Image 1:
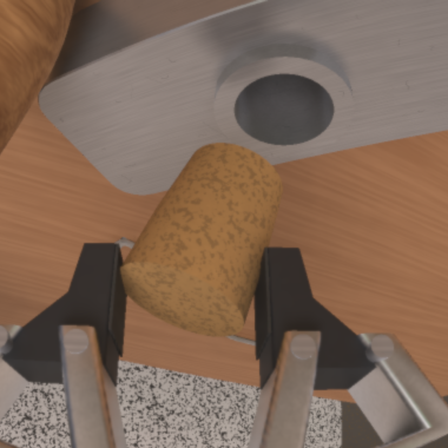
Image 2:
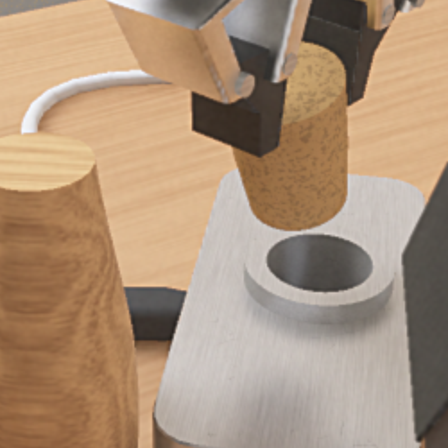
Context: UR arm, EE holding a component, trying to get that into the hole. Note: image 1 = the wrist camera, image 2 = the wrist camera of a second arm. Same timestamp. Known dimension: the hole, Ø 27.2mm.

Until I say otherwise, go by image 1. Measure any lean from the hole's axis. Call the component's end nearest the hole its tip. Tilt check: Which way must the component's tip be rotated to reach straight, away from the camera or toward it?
The tip must be rotated 3° toward the camera.
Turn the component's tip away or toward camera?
toward
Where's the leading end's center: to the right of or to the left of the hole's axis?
Left
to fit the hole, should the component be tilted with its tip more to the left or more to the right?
left
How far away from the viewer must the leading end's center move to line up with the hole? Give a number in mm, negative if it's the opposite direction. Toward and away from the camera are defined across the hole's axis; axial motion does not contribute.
1.9
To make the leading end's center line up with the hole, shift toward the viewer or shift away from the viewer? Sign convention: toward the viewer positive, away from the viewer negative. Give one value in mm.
-1.9
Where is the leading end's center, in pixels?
(235, 178)
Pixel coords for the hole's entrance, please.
(284, 111)
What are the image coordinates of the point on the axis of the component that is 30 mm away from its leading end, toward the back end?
(188, 282)
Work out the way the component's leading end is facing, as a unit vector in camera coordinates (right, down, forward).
[0.37, -0.82, 0.43]
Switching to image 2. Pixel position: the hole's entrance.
(319, 262)
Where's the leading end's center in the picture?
(297, 195)
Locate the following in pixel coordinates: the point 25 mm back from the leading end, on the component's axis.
(286, 116)
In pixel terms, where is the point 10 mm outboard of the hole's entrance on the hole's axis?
(322, 228)
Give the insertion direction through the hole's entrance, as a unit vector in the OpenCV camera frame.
[0.00, 0.84, 0.54]
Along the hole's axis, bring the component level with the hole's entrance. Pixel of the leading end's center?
(291, 283)
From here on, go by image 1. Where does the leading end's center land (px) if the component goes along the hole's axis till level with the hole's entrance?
(238, 106)
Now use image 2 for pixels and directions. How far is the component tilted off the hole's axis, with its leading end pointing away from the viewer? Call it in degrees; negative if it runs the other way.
15
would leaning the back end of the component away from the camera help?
yes
